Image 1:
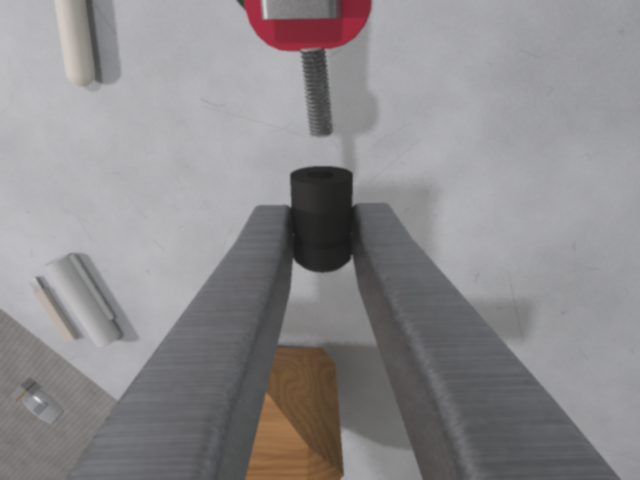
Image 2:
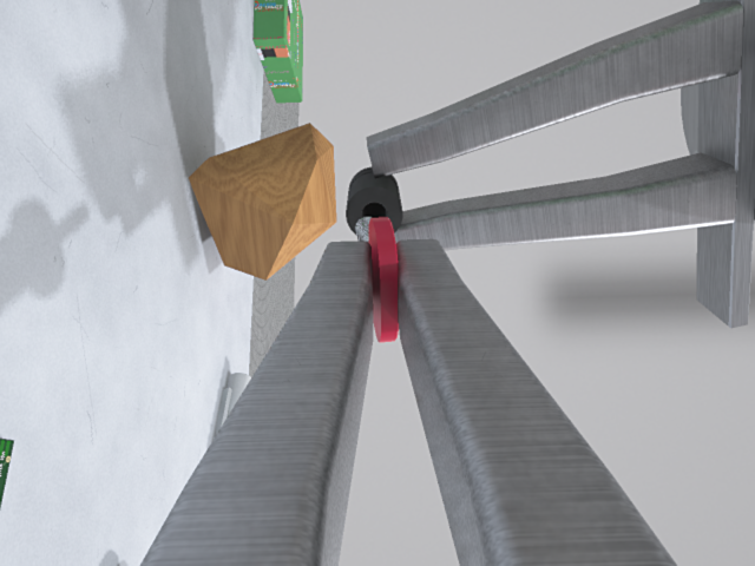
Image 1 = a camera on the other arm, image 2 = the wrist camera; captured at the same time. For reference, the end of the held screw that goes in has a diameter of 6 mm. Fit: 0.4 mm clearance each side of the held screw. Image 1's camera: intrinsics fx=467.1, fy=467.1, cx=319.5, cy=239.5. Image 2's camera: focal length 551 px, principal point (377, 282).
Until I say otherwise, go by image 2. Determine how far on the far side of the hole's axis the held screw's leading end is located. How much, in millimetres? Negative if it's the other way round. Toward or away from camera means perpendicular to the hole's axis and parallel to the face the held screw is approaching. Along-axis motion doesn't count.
+0.3
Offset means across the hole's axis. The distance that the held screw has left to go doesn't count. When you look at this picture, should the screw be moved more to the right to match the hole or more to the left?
right
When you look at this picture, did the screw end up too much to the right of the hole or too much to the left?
left
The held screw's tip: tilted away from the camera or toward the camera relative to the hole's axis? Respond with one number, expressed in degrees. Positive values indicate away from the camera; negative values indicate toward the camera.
-4
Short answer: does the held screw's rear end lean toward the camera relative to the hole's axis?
no
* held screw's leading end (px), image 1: (321, 134)
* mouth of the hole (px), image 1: (321, 174)
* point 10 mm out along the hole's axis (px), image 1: (320, 133)
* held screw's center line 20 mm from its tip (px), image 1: (312, 44)
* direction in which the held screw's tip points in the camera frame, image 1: [0.10, 0.85, 0.51]
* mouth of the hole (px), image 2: (374, 214)
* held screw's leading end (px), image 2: (366, 227)
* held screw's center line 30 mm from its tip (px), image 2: (384, 284)
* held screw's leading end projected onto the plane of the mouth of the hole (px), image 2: (367, 215)
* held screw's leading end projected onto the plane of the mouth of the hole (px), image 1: (322, 172)
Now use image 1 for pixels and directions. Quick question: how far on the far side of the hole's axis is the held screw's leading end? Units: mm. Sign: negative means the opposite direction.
+2.0
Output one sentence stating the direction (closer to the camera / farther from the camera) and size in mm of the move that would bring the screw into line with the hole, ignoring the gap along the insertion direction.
Move it 2.0 mm closer to the camera.
